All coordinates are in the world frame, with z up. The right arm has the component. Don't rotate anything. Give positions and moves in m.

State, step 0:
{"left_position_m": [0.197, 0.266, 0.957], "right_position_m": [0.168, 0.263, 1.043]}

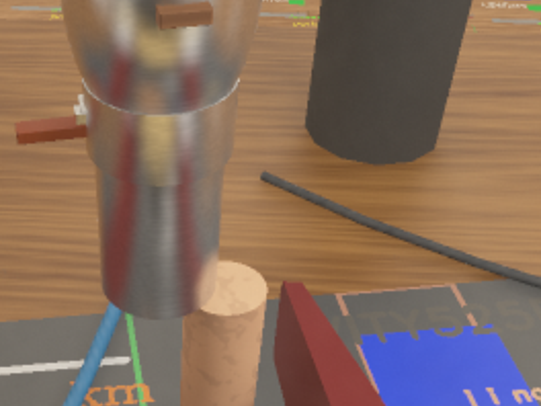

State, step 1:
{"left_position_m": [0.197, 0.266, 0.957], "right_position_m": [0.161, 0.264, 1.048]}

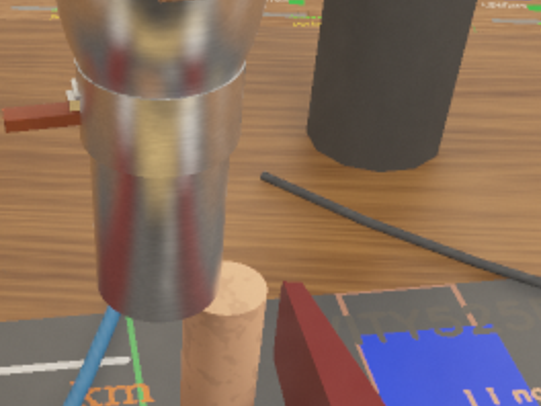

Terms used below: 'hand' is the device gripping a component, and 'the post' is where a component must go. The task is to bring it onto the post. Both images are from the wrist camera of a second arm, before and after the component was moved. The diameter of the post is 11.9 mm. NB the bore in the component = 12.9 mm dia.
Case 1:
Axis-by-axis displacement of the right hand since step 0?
[-0.007, 0.001, 0.005]

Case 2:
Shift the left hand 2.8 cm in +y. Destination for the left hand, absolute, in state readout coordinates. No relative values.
[0.197, 0.294, 0.957]
